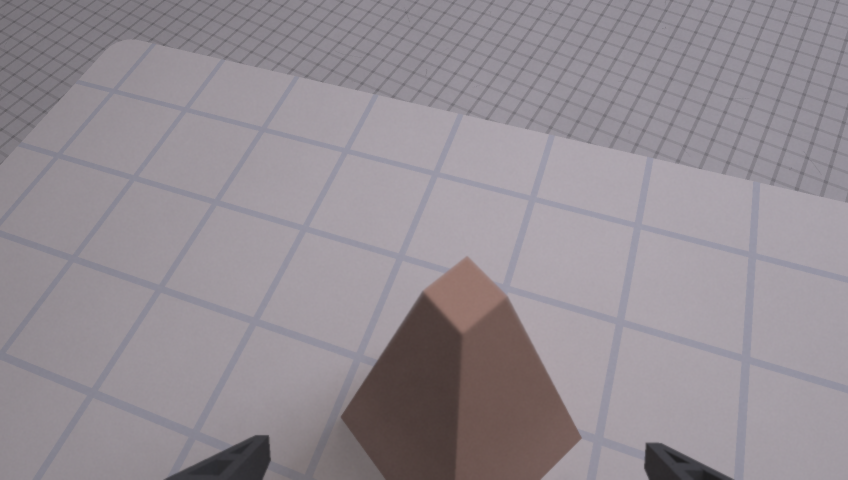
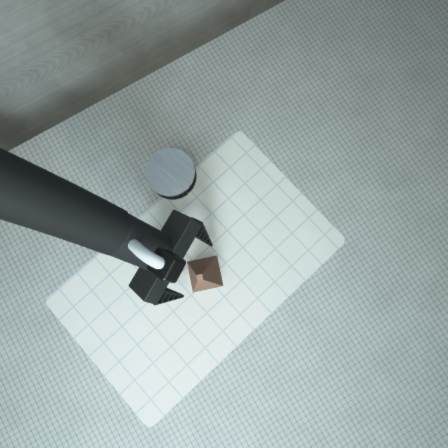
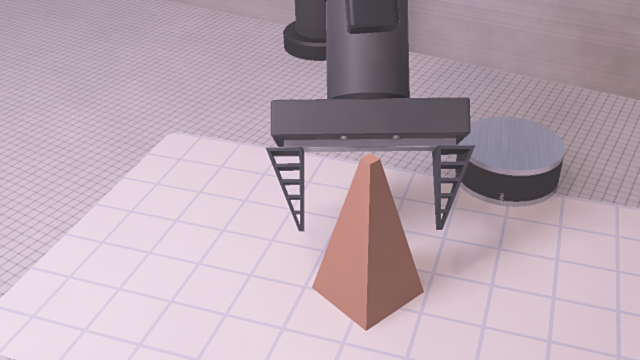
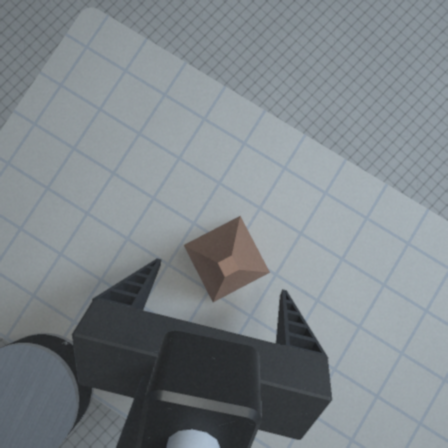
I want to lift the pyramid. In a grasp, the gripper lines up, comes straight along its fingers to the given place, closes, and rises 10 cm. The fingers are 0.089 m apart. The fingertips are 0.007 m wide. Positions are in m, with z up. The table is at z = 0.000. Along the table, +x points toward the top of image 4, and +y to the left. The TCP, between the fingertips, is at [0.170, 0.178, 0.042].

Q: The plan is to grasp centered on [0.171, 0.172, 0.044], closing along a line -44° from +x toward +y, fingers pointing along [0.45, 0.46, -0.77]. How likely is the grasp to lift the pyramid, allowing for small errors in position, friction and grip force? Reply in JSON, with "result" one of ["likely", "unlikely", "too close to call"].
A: {"result": "likely"}
